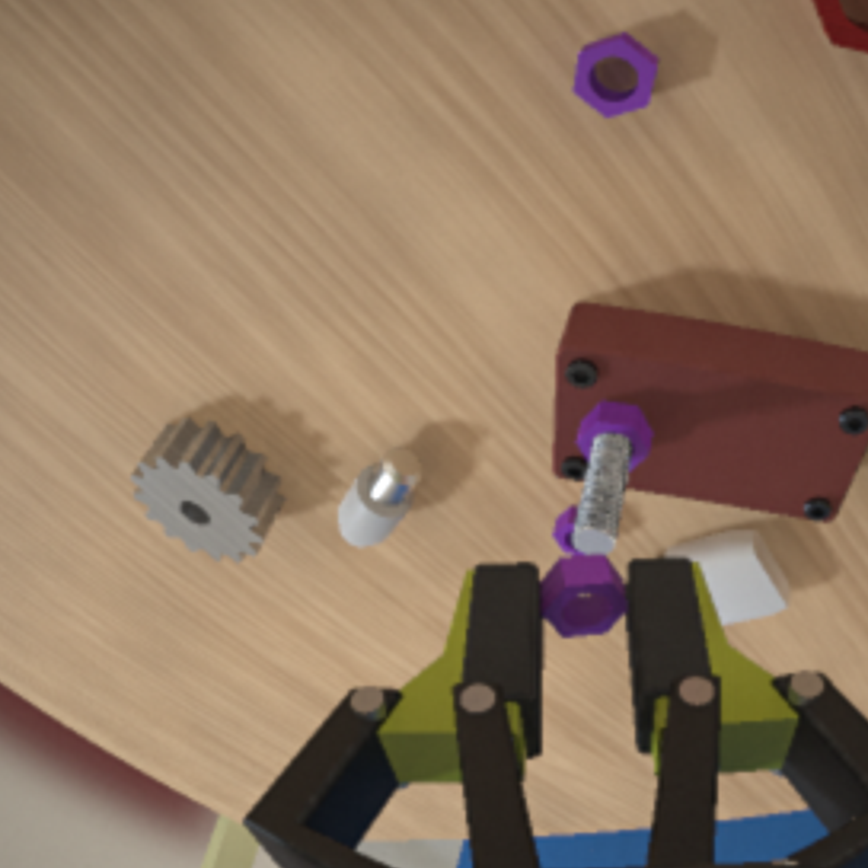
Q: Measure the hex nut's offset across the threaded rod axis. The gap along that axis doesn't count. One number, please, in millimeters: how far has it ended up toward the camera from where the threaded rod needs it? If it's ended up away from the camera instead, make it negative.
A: +1.6 mm
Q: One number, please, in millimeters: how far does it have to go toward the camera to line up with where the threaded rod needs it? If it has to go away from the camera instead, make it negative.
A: -1.6 mm
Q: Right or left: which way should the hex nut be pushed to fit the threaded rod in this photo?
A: It should be pushed to the right.
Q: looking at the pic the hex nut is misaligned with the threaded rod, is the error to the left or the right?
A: to the left
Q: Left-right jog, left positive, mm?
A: -1.0 mm
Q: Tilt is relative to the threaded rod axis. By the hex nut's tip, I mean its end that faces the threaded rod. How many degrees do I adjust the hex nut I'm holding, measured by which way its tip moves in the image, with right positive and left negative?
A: 18°
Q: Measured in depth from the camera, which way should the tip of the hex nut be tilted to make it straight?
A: Toward the camera
